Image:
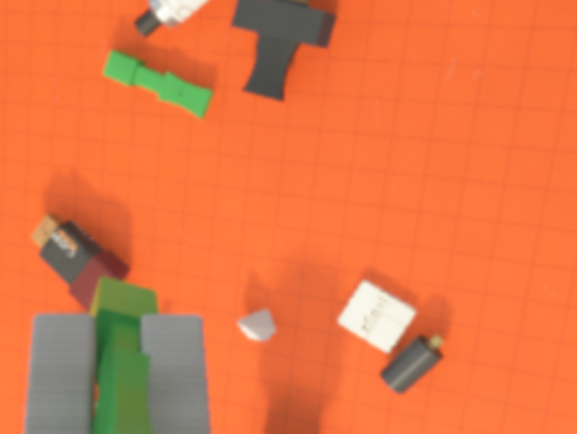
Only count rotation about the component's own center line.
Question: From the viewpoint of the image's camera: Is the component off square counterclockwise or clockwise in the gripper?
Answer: Clockwise
